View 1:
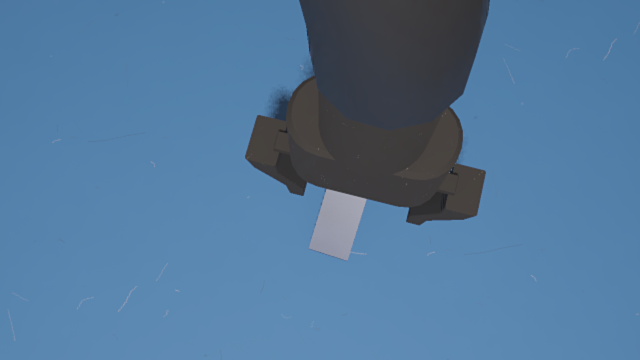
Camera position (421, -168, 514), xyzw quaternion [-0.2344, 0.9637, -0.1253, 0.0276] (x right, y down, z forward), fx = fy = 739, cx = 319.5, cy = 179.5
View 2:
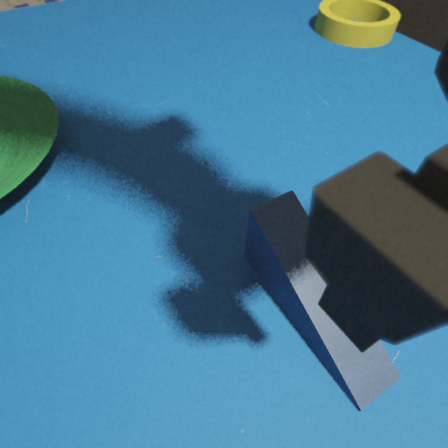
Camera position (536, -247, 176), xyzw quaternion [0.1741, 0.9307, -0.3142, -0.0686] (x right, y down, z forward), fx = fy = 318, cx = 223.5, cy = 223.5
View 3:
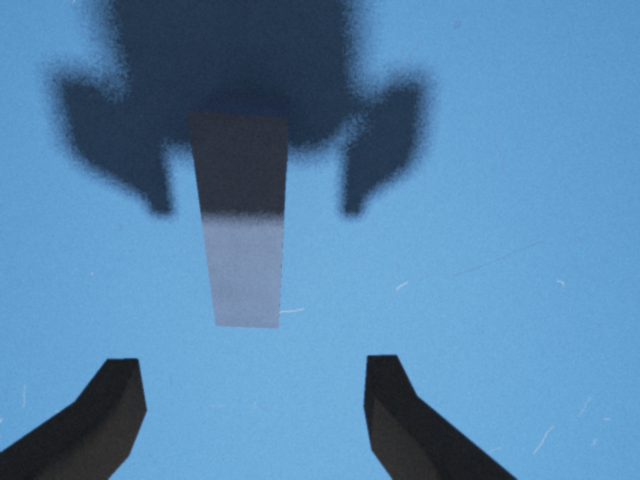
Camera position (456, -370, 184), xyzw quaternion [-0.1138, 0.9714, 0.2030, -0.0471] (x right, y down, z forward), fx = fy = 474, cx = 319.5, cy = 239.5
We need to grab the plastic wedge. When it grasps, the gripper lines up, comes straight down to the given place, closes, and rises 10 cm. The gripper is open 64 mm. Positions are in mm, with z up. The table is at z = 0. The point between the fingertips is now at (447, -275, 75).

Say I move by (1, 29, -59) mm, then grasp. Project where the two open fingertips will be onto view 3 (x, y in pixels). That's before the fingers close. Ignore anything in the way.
(175, 342) and (326, 341)

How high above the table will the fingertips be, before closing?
16 mm

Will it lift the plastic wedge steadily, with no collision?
No.
